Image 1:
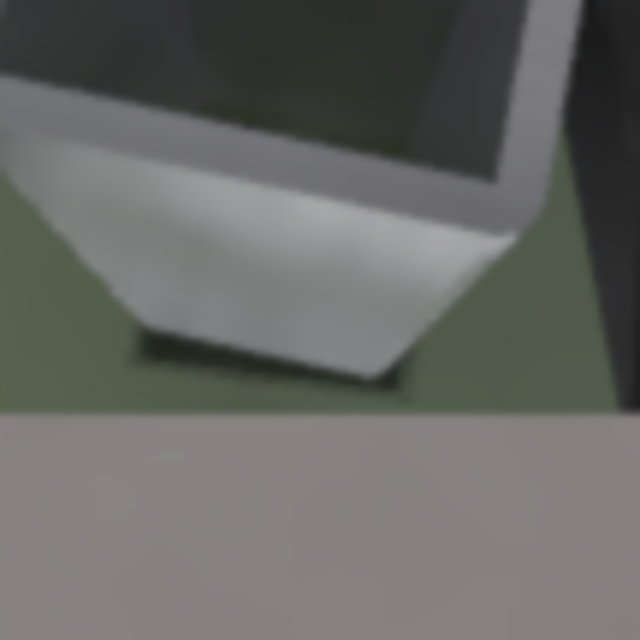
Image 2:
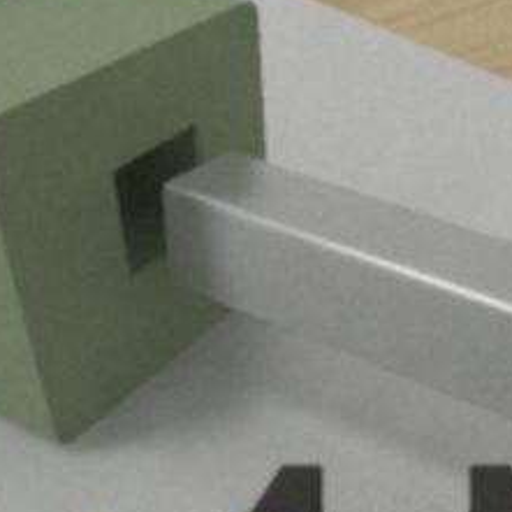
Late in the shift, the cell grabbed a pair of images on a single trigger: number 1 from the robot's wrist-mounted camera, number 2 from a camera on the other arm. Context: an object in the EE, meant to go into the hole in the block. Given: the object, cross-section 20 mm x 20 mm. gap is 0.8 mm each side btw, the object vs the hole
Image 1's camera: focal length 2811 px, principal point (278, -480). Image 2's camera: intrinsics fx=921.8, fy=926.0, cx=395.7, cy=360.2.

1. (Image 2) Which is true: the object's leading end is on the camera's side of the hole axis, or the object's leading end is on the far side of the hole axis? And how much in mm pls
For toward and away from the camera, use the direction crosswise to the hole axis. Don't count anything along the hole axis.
0.5 mm to the far side
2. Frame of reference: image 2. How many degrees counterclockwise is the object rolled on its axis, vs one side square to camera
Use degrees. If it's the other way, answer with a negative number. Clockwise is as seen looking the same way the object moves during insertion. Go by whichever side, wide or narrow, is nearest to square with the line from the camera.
33
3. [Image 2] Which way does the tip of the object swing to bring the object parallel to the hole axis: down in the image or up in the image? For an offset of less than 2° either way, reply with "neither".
neither
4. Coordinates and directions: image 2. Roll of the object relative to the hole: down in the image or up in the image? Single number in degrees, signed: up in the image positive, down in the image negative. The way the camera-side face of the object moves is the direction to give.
5
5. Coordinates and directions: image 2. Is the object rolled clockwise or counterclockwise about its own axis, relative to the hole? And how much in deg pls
5° clockwise
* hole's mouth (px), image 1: (286, 237)
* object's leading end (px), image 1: (284, 222)
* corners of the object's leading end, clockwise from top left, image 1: (189, 69), (434, 123), (384, 379), (132, 323)
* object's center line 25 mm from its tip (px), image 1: (285, 192)
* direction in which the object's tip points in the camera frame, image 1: [0.00, 0.32, 0.95]
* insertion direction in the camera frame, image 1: [0.00, 0.32, 0.95]
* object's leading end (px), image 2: (202, 216)
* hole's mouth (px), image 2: (165, 201)
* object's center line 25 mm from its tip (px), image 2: (317, 258)
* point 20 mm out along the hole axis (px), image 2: (252, 233)
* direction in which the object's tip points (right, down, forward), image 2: [-0.87, -0.34, 0.36]
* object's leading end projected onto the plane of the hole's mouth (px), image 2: (166, 203)
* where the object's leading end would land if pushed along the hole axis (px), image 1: (284, 231)
